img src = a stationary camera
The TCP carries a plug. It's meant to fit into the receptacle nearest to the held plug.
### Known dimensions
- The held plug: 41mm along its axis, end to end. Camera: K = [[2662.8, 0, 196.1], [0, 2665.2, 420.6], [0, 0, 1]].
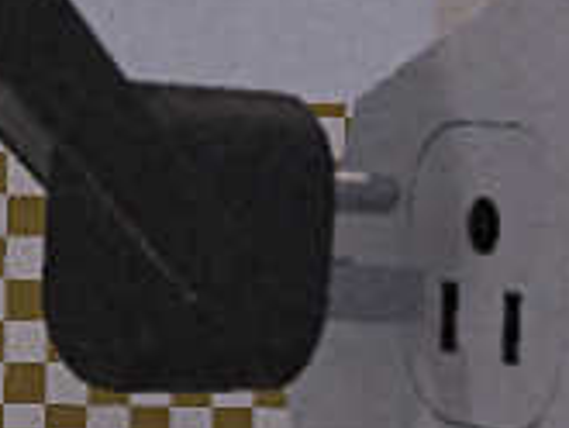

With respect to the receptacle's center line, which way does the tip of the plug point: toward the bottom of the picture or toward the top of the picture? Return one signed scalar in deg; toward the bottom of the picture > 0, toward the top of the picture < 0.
2
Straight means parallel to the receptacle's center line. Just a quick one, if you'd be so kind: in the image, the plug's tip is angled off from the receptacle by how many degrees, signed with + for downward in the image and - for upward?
+2°
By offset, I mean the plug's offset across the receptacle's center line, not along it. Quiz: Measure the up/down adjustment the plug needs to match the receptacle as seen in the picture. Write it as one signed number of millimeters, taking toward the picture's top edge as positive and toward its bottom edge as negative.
-4.0 mm
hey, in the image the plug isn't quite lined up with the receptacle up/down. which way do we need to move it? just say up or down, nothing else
down
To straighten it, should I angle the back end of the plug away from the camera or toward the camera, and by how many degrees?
Away from the camera, 10 degrees
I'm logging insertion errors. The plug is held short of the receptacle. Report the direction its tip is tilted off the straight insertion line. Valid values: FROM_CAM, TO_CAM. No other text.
FROM_CAM
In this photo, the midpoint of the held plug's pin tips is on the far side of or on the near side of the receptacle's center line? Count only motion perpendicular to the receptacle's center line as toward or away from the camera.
Far side
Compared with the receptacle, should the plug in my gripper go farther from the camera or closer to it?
It should go closer to the camera.
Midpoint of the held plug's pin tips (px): (386, 245)
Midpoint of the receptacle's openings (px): (481, 277)
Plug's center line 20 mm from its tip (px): (253, 240)
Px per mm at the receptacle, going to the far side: 4.9
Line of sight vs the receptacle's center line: 56 deg
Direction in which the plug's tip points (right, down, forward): [0.79, -0.02, 0.62]
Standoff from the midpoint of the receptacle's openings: 5.6 mm
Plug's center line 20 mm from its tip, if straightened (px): (235, 247)
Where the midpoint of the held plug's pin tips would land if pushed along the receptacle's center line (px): (427, 244)
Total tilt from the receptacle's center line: 11 deg
